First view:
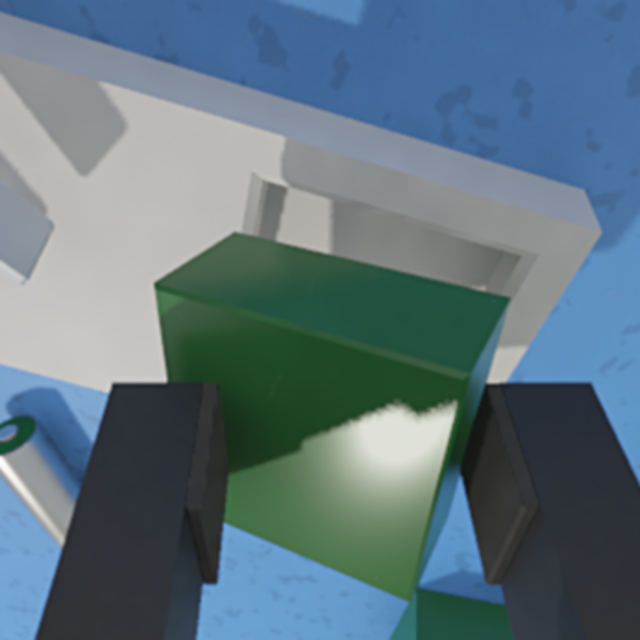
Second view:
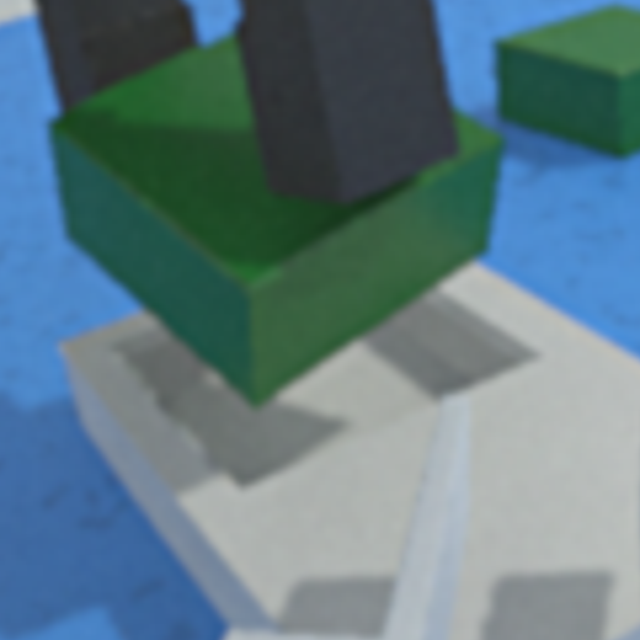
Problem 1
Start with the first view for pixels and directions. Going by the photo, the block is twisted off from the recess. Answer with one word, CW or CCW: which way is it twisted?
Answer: CCW
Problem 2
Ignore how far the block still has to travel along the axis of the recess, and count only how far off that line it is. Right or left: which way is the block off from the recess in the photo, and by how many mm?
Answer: Right, 0.6 mm
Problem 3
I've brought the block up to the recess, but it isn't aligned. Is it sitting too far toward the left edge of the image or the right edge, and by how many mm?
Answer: The right edge, 0.6 mm
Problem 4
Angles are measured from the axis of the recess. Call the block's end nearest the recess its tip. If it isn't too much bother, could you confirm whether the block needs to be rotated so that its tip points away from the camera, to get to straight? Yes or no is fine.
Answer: No
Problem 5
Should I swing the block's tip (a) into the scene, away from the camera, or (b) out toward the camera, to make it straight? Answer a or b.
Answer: b
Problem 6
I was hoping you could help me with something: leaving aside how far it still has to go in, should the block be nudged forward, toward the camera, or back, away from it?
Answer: back
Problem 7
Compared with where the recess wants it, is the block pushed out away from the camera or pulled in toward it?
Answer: Pulled in
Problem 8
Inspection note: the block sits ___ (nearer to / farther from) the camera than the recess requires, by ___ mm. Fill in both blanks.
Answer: Nearer to, 3.0 mm
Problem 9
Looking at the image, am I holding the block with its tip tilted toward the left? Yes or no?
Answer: No
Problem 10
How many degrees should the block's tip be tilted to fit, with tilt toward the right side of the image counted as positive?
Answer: -19.1°
